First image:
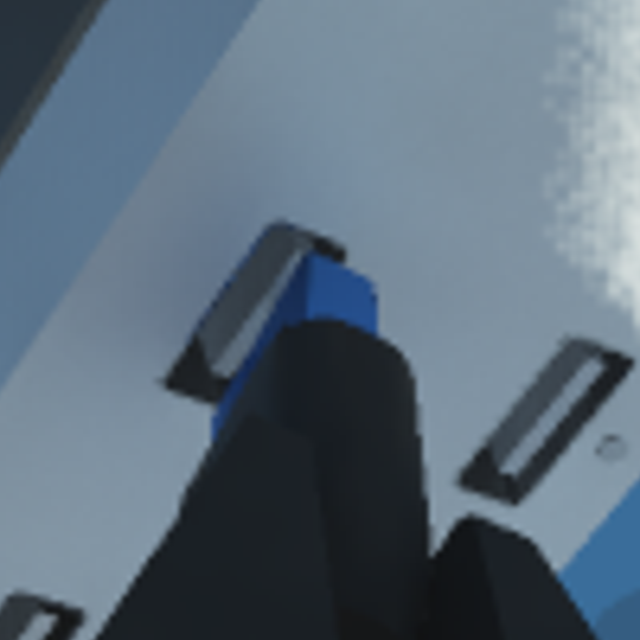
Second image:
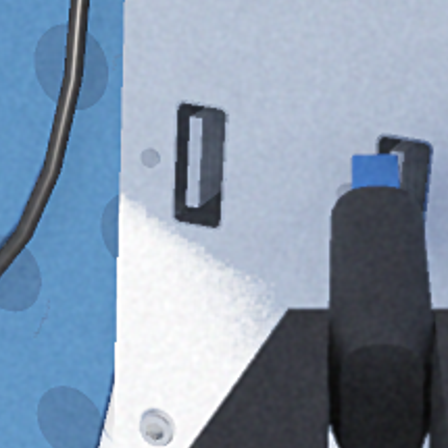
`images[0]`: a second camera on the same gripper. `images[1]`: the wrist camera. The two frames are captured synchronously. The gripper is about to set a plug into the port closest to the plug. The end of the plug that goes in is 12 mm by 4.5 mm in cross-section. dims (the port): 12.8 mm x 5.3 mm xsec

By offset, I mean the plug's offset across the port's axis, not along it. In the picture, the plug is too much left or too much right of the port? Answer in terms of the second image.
Too much left
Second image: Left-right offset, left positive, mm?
1.8 mm
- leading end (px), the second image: (374, 209)
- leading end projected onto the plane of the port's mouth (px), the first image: (283, 323)
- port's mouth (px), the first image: (253, 319)
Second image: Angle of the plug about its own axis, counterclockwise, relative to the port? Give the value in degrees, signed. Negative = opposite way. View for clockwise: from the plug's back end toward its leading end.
4
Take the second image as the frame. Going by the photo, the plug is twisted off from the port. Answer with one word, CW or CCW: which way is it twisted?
CCW
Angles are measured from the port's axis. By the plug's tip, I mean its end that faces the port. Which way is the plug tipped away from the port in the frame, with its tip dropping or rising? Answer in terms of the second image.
rising
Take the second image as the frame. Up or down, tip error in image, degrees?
Up 8°
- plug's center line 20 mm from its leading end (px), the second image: (377, 303)
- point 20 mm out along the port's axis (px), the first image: (334, 559)
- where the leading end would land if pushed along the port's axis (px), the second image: (381, 202)
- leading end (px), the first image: (292, 350)
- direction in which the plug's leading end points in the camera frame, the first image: [0.00, -0.52, 0.85]
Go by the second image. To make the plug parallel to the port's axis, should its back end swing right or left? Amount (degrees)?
left, 17°
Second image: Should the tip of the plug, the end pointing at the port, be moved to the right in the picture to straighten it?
Yes
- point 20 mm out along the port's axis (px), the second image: (337, 263)
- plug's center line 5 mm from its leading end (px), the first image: (293, 389)
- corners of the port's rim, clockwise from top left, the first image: (273, 222), (350, 251), (233, 411), (158, 386)
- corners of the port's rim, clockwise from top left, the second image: (379, 135), (430, 144), (417, 266), (368, 256)
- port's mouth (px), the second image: (398, 201)
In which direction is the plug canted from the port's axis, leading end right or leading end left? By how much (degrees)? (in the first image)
right, 8°
